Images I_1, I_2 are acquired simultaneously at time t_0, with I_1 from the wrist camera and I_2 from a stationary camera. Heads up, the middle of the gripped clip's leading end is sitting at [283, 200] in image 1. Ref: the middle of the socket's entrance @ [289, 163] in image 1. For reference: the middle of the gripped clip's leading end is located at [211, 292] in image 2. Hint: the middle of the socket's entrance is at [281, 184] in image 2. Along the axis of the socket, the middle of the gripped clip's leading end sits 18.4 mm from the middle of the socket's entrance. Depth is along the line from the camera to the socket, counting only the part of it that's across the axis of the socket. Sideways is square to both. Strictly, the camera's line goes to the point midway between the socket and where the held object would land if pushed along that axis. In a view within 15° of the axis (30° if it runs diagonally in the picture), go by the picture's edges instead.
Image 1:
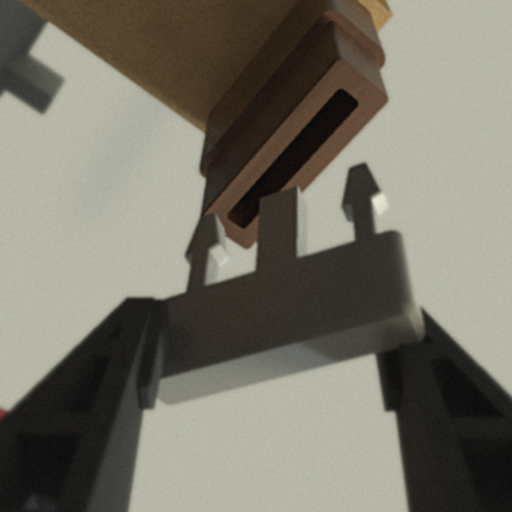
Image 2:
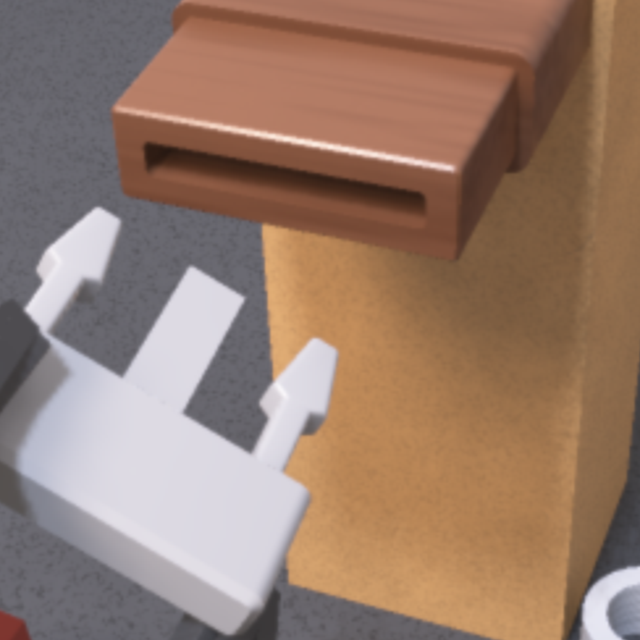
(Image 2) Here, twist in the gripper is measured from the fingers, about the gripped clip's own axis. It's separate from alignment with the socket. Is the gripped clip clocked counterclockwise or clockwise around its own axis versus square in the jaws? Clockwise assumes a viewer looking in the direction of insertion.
Counterclockwise
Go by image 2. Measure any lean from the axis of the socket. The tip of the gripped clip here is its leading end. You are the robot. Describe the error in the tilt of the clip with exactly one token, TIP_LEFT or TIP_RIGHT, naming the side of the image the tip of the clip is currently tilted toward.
TIP_LEFT
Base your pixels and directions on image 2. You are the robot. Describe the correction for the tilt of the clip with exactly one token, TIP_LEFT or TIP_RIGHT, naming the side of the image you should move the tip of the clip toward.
TIP_RIGHT
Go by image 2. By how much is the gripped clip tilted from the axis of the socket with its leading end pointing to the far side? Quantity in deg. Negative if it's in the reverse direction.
+3.5
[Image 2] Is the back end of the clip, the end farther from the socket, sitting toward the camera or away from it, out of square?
Toward the camera
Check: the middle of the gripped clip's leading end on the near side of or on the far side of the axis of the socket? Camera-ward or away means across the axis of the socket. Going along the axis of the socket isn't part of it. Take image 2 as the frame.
Far side
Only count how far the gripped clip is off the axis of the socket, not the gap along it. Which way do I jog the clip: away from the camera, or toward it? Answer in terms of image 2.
toward
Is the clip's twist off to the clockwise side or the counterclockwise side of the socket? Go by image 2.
clockwise
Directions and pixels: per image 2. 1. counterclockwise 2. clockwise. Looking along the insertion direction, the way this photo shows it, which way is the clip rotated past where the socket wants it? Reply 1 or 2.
2
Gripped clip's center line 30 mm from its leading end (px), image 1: [279, 320]
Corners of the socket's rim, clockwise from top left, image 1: [340, 86], [361, 103], [244, 230], [224, 216]
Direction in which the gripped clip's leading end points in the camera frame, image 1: [0.04, -0.66, 0.75]
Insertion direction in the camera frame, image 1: [0.01, -0.61, 0.80]
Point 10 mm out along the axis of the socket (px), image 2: [247, 233]
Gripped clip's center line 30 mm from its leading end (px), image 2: [109, 470]
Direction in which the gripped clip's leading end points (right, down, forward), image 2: [0.33, -0.64, 0.70]
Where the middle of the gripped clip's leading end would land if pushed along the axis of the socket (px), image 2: [274, 199]
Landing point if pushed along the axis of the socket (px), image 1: [282, 152]
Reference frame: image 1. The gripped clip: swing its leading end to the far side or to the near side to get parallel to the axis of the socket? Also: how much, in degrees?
Far side, 4.3°
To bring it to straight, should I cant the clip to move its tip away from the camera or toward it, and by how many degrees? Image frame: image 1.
Tip away from the camera, 4.3°
